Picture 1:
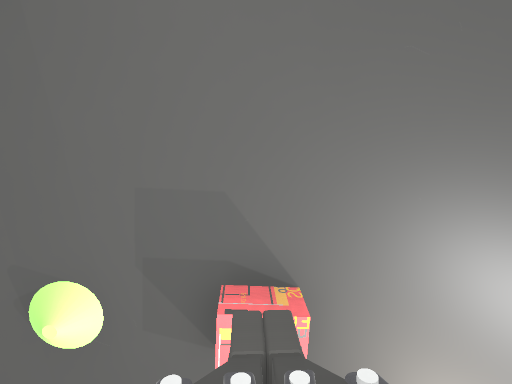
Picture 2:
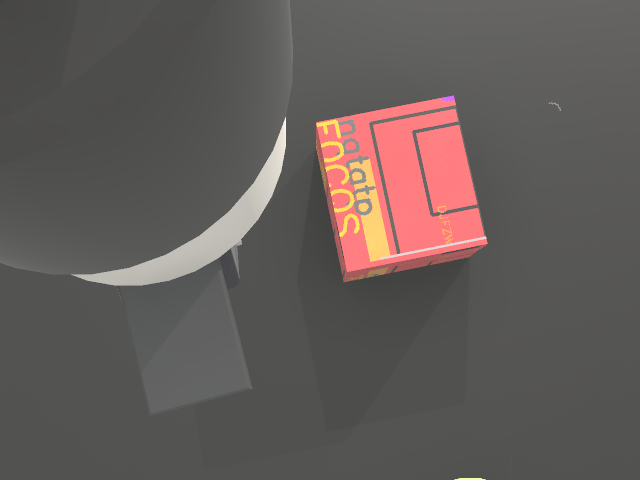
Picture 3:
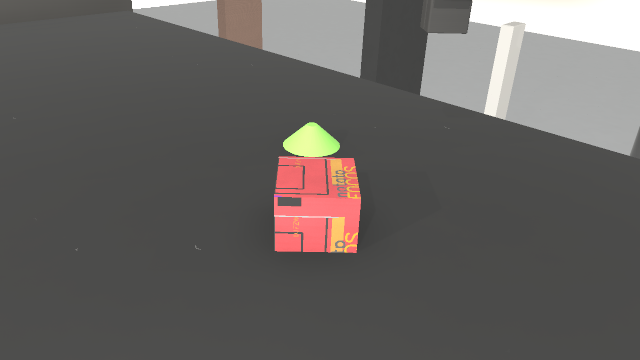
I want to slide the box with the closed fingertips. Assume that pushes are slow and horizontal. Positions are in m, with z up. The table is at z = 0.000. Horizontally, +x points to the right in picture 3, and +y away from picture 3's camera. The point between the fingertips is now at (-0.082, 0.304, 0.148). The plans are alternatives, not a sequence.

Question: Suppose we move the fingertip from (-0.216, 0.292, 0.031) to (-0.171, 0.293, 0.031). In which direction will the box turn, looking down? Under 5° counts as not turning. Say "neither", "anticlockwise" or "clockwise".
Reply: neither

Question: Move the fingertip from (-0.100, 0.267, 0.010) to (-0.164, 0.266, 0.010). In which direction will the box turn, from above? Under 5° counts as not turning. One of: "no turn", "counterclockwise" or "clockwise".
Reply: clockwise

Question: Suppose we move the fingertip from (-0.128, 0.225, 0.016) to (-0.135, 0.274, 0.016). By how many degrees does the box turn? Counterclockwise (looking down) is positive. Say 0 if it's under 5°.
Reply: 28

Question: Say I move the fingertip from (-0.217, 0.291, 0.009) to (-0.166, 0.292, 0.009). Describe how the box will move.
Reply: It slides along with almost no turn.
